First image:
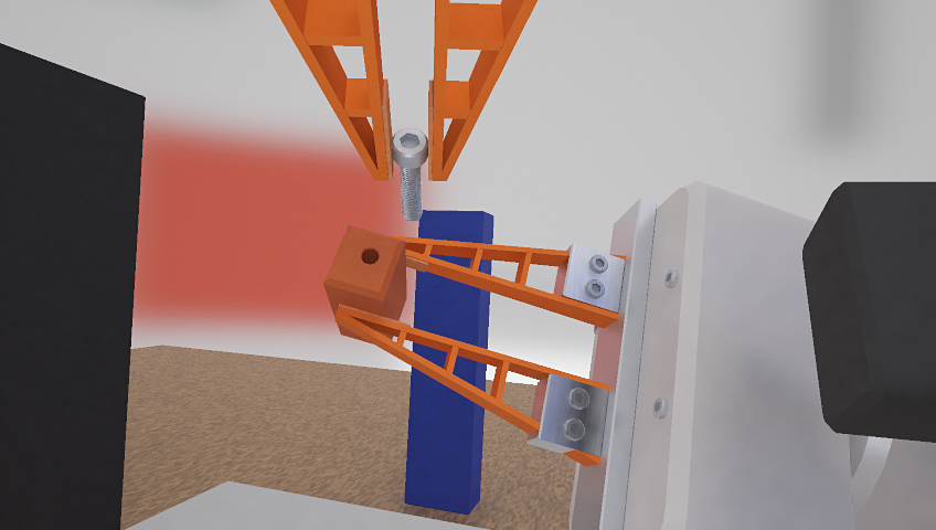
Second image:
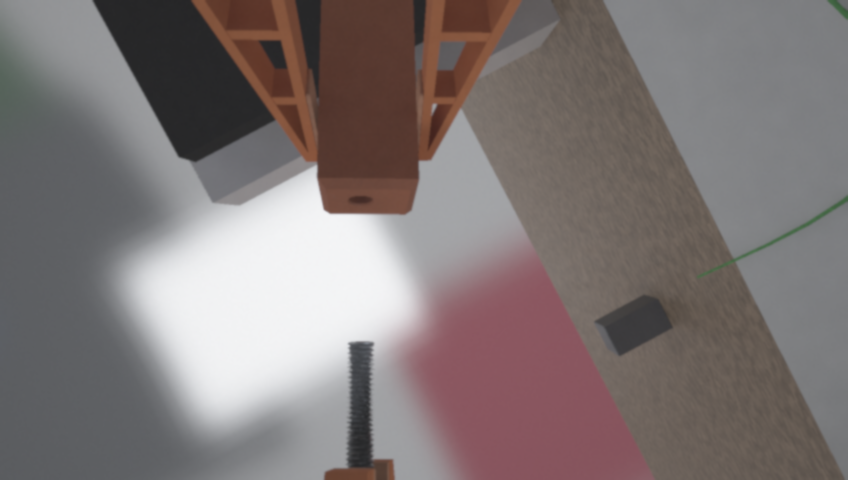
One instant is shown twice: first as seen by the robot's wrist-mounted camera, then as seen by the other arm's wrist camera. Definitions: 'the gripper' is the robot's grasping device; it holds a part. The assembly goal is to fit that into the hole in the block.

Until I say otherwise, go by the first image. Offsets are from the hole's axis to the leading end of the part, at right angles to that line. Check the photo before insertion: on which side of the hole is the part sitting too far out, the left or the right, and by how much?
The right, 10.0 mm

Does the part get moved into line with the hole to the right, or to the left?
left

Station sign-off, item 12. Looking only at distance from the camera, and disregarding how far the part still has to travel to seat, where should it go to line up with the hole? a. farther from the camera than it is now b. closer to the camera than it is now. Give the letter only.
a
